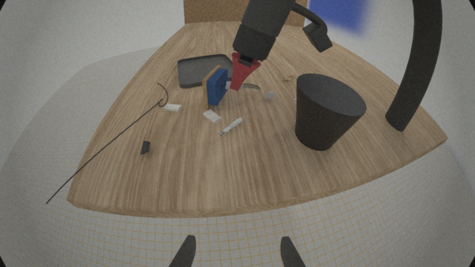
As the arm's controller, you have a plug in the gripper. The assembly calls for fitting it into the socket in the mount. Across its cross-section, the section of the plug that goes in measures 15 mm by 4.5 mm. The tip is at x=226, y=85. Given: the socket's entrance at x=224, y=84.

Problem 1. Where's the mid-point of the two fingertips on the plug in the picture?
x=234, y=86
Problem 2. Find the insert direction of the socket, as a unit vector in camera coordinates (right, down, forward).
[-0.96, -0.21, 0.17]
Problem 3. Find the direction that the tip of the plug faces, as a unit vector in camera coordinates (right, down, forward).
[-0.99, -0.05, 0.10]
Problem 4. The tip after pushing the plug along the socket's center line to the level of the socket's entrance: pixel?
x=224, y=85
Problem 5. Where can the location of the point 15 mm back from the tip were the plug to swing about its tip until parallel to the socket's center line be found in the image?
x=234, y=86
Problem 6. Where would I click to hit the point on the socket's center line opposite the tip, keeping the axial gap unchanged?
x=226, y=84
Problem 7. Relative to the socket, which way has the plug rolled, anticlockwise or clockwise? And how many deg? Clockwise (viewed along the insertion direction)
Hard to tell from this view: somewhere between 23° clockwise and 32° anticlockwise. A closer look or another angle would help.
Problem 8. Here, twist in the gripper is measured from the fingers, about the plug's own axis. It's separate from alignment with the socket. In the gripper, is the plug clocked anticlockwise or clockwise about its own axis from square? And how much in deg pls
Can't tell exactly from this view: probably between 8° anticlockwise and 63° anticlockwise. I'd look again from closer, or from another side.
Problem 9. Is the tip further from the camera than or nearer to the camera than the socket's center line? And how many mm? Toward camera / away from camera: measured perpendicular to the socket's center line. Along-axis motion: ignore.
Can't tell exactly from this view: somewhere between 9 mm nearer and 16 mm further. I'd look again from closer, or from another side.
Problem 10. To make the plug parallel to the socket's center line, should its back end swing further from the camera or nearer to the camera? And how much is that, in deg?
Can't tell exactly from this view: somewhere between 13° nearer and 16° further. I'd look again from closer, or from another side.
